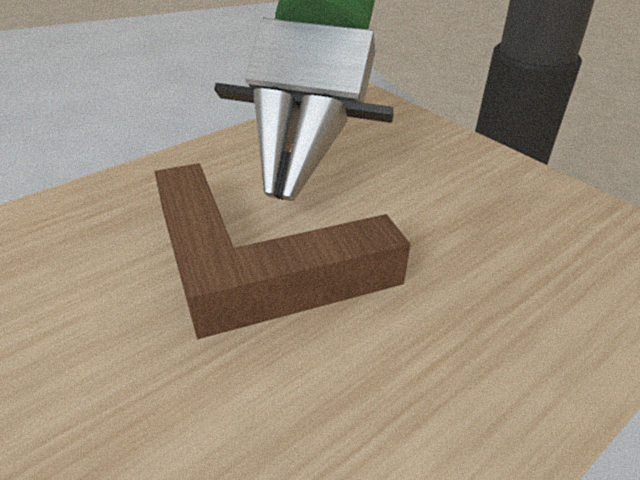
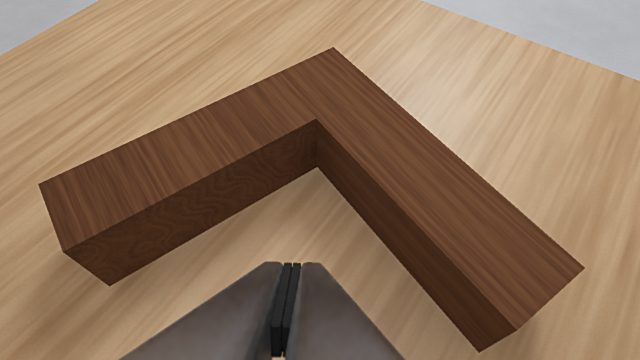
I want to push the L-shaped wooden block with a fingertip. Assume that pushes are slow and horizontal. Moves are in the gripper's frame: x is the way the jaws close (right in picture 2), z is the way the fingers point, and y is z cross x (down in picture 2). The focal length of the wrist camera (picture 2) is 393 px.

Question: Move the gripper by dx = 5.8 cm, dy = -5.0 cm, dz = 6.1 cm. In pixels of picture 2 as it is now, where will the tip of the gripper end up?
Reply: (444, 92)

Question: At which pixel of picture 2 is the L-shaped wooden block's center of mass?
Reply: (309, 177)

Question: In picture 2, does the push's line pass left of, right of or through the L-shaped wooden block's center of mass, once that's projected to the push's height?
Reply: Right of it

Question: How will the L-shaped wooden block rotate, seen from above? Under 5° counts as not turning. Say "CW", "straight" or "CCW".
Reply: CCW
